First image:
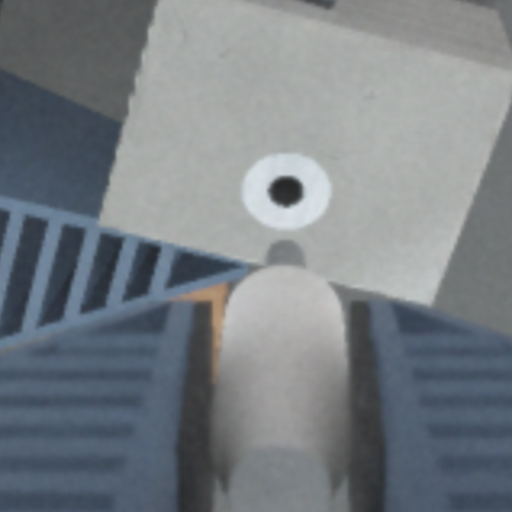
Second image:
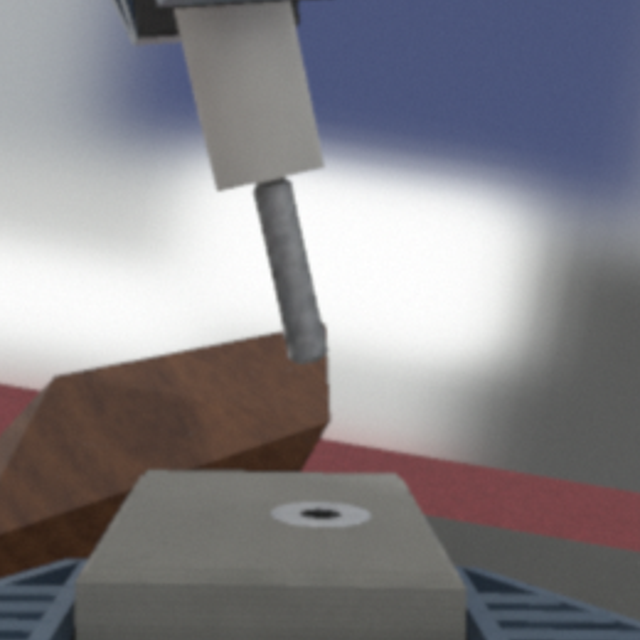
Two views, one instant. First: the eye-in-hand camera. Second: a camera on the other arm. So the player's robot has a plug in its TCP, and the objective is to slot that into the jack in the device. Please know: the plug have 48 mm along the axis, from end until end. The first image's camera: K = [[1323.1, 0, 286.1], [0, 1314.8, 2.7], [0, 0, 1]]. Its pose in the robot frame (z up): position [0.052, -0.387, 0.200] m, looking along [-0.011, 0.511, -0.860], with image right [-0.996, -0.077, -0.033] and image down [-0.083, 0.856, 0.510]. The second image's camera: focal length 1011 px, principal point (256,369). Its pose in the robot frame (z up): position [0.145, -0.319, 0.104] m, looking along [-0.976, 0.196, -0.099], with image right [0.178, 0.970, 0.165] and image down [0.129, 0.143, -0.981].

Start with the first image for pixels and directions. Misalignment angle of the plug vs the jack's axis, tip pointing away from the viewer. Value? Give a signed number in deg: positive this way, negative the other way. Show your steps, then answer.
If it were straight, the plug would be seen about 33° from end-on
It's seen about 19° from end-on
Its tail end leans 33 - 19 = 14° toward the viewer, so its tip points away from the viewer
=> 14
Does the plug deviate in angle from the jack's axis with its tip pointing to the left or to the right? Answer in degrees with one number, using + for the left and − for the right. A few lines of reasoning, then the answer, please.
Tip at (285,256)
30 mm back along its center line: (282,377)
If it were straight, that would be at (286,457)
The difference has a component of 3.4 px to the left
At about 12.27 px/mm, that's 3.4 / 12.27 = 0.3 mm
Its tail end leans asin(0.3 / 30) = 1° that way, so its tip points to the right
=> -1
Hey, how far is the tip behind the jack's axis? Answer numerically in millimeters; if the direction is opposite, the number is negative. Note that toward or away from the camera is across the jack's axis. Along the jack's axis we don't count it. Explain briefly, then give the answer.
The first image: tip at (285,256), jack at (286,191)
The second image: tip at (310,360), jack at (320,514)
Let g be the gap along the axis, d the offset away from the first image's camera, and s the offset to the right in the first image
s ≈ -0.1 mm
In the first image it looks 6.7 mm out along the axis: 0.5 g + 0.86 d = 6.7
In the second image it looks 15.1 mm out along the axis: 0.97 g + 0.08 d + 0.23 s = 15.1
Solving: g = 15.7 mm, d = -1.3 mm
=> -1.3
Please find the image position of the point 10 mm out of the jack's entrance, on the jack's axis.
(286,238)
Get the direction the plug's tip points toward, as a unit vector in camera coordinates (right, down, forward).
[0.01, -0.14, 0.99]
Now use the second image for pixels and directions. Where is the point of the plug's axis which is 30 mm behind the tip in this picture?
(242,53)
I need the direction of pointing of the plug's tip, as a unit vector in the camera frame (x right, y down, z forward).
[0.22, 0.96, 0.17]
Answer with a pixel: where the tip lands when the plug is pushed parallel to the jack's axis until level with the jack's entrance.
(307,515)
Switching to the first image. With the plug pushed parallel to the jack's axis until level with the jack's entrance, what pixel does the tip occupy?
(285,180)
